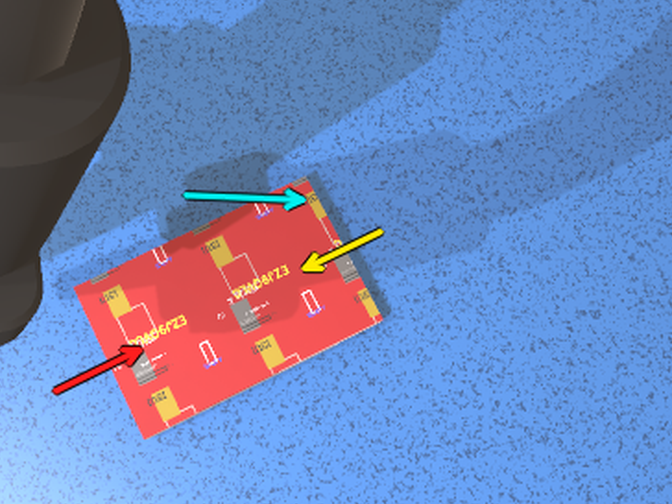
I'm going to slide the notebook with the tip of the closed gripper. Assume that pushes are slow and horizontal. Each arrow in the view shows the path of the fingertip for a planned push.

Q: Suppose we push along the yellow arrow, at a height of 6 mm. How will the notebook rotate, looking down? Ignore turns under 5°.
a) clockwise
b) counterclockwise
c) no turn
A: c
